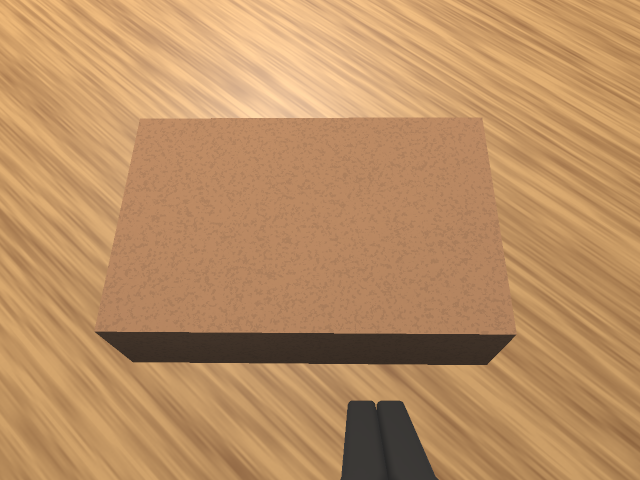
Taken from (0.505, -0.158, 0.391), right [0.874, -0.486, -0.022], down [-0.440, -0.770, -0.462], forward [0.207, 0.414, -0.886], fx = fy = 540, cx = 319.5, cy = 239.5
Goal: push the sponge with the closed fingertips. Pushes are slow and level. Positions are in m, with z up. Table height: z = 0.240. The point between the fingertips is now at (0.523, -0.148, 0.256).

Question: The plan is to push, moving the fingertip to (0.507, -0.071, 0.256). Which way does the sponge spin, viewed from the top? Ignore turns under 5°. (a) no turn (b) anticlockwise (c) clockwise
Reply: c

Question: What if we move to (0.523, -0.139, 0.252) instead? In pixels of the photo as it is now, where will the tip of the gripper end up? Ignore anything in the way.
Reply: (356, 408)

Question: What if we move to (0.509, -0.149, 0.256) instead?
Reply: (329, 475)
